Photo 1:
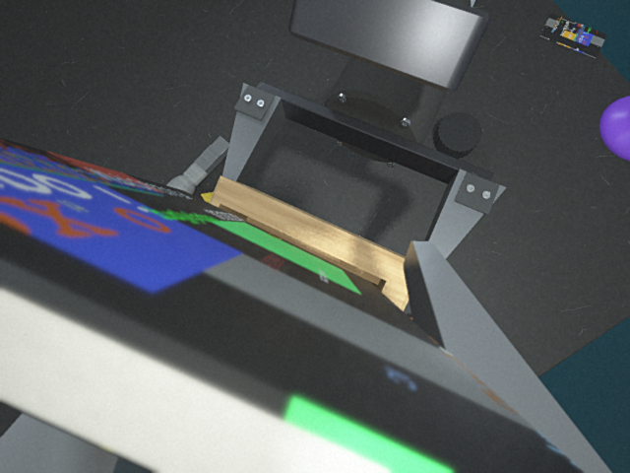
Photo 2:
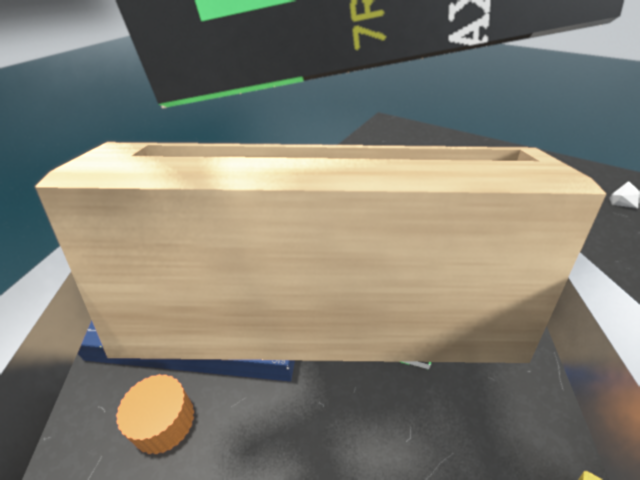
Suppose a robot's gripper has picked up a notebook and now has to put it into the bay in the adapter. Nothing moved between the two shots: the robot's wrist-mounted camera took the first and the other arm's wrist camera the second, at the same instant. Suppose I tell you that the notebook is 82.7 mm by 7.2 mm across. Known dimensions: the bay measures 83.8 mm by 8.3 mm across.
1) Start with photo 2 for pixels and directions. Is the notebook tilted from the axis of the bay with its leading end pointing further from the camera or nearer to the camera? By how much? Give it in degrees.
Further, 4°
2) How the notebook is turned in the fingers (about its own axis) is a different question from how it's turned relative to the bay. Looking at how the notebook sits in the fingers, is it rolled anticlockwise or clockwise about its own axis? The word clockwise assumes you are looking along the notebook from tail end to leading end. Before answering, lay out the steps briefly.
Across its leading end, its midline runs from (169, 104) to (602, 22)
Square in the fingers, that would run from (150, 125) to (535, 21)
So it's rolled about 25° clockwise
Final answer: Clockwise
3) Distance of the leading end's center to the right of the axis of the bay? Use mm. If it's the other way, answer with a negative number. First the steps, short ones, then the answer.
Leading end at (369, 66), bay at (334, 152)
Gap along the axis ≈ 16.8 mm
Pushed straight in, it lands at (363, 153)
Its miss has a component of 28.5 px to the right
Scale that way ≈ 4.68 px/mm
Offset = 28.5 / 4.68 = 6.1 mm
Final answer: +6.1
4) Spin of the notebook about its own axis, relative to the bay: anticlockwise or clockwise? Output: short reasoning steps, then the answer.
Across its leading end, its midline runs from (169, 104) to (602, 22)
Matched to the bay, that would run from (167, 105) to (597, 21)
So it's rolled about 2° clockwise
Final answer: Clockwise
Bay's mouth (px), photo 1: (296, 249)
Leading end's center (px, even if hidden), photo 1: (273, 244)
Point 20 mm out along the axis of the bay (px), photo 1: (284, 251)
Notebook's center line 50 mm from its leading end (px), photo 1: (255, 253)
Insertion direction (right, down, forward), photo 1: [0.17, 0.00, 0.99]
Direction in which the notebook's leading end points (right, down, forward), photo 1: [-0.02, -0.03, 1.00]
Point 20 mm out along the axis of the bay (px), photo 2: (337, 46)
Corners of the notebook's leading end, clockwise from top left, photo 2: (164, 107), (174, 101), (593, 21), (612, 22)
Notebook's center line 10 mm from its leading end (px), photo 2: (363, 4)
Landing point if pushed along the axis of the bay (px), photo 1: (284, 243)
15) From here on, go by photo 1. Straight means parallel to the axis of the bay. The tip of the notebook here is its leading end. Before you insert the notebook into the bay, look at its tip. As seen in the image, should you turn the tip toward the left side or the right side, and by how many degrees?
The right side, 11 degrees
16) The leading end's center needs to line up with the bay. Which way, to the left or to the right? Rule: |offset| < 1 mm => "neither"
Right
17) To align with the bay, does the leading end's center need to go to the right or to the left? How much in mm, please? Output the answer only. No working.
Right, 5.5 mm
